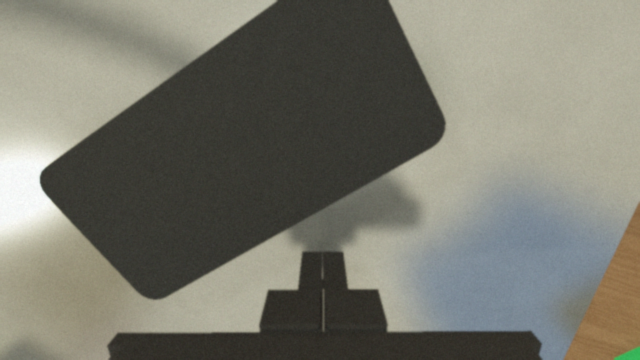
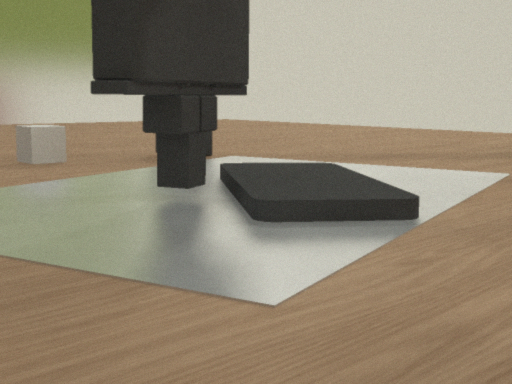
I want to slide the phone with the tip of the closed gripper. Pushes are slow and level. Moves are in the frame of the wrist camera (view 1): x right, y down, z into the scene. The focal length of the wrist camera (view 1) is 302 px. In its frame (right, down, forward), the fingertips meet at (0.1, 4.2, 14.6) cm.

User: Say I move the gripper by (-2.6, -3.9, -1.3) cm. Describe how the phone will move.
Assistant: It slides along with almost no turn.

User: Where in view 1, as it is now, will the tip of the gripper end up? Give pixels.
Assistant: (263, 187)

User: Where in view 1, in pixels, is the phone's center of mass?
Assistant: (238, 154)

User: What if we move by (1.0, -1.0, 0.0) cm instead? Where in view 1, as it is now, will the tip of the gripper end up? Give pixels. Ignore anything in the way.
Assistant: (343, 246)

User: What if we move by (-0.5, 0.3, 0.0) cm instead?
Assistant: (311, 274)

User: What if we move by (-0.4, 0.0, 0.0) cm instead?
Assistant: (315, 268)
